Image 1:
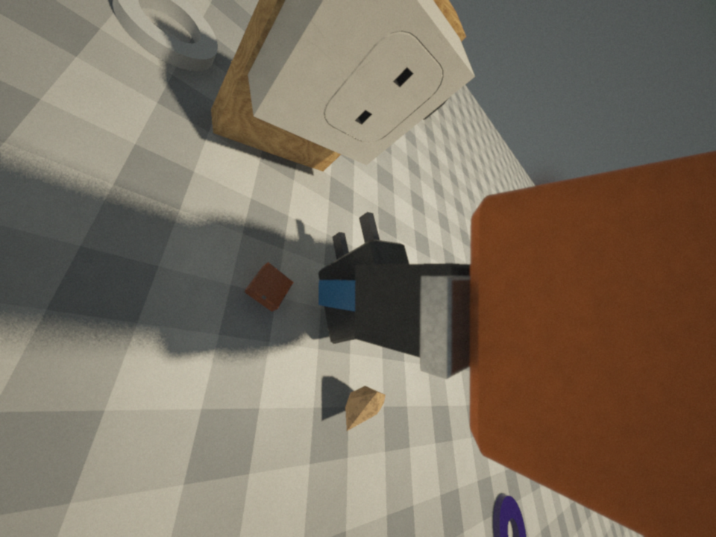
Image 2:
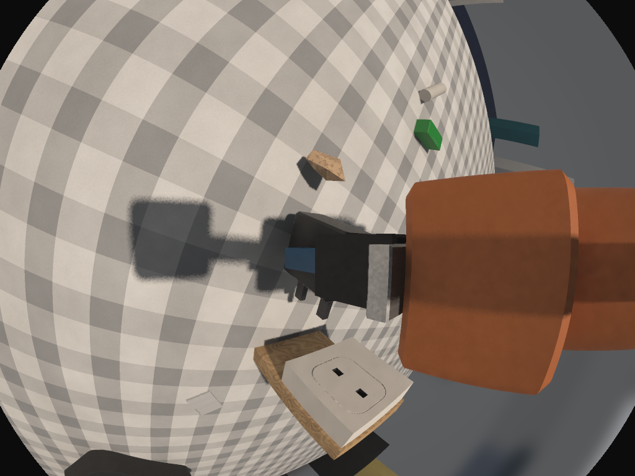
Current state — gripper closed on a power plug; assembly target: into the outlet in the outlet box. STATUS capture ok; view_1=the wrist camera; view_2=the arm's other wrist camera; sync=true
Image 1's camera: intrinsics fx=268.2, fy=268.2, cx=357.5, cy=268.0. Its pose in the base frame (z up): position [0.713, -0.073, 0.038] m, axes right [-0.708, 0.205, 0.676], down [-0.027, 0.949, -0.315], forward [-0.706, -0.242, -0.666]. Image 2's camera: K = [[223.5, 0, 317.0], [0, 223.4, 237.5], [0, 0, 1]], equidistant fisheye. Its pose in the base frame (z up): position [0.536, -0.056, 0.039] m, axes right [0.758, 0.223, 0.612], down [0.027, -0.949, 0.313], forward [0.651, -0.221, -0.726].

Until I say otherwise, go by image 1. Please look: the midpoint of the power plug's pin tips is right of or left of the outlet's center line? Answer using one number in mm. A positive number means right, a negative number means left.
-26.9

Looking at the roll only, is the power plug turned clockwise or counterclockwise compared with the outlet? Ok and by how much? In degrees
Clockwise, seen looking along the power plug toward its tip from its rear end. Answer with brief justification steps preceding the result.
Across its tip, its midline runs from x=334, y=236 to x=370, y=211
Matched to the outlet, that would run from x=334, y=236 to x=371, y=211
So it's rolled about 2° counterclockwise
So: Counterclockwise, 2°

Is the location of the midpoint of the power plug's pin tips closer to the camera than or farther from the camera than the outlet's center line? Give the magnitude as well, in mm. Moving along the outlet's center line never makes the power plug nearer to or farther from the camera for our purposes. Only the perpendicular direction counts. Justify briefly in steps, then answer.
Image 1: tip at x=351, y=224, outlet at x=382, y=98
Image 2: tip at x=310, y=307, outlet at x=349, y=382
Let g be the gap along the axis, d the offset away from image 1's camera, and s the offset to the right in image 1
s ≈ -26.9 mm
In image 1 it looks 45.5 mm out along the axis: 0.72 g + 0.69 d + 0.1 s = 45.5
In image 2 it looks 31.5 mm out along the axis: 0.7 g - 0.33 d - 0.63 s = 31.5
Solving: g = 36.0 mm, d = 32.3 mm
So: Farther, 32.3 mm
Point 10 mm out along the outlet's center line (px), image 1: x=387, y=118
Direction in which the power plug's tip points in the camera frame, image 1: [-0.21, -0.94, 0.26]
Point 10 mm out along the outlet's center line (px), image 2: x=354, y=372
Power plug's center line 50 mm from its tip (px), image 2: x=331, y=230
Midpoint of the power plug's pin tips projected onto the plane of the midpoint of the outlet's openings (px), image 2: x=299, y=349
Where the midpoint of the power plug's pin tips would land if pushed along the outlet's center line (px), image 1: x=337, y=163

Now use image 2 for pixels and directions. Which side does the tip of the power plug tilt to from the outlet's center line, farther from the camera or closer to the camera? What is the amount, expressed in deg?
0°

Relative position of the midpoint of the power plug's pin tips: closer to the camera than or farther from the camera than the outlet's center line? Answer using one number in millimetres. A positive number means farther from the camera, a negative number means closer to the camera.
16.2

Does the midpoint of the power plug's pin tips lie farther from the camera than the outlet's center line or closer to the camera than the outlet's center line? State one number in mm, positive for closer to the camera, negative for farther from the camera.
-16.2
